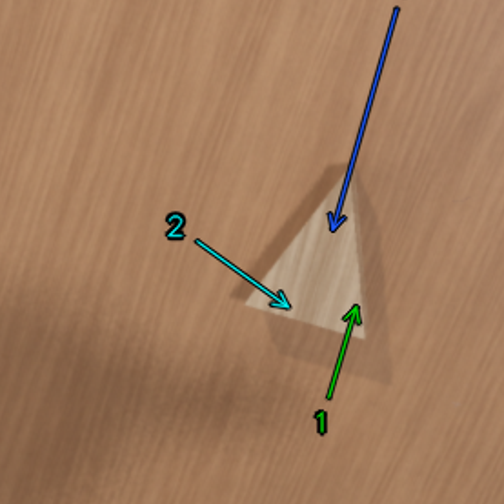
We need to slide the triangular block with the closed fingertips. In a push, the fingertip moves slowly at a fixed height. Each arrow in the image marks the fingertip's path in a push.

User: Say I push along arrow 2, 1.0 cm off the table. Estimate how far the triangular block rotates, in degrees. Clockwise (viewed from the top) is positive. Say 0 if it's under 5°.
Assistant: -39
